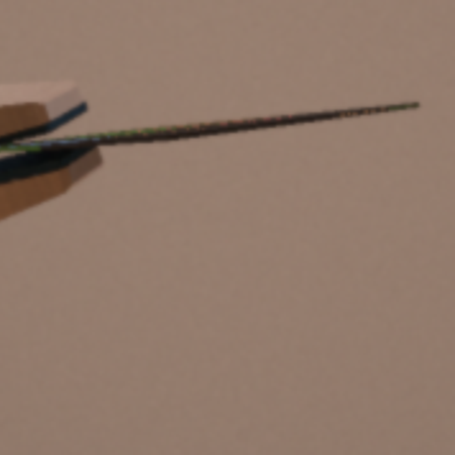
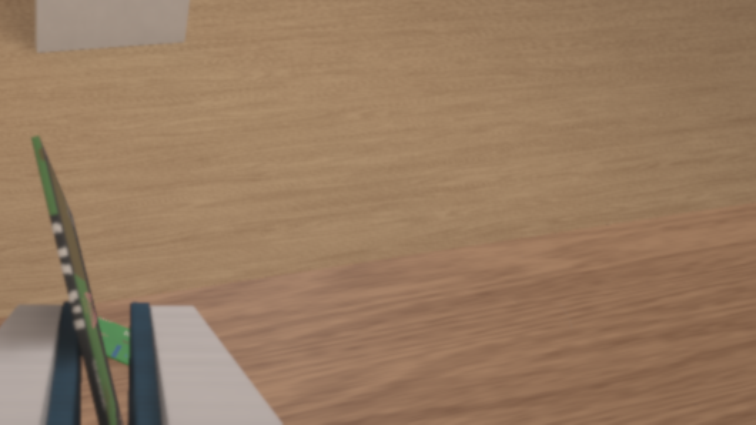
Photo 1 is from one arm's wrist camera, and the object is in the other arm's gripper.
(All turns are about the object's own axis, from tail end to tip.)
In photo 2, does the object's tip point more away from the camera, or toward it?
away
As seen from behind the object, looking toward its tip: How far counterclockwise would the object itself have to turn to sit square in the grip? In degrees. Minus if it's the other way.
-16
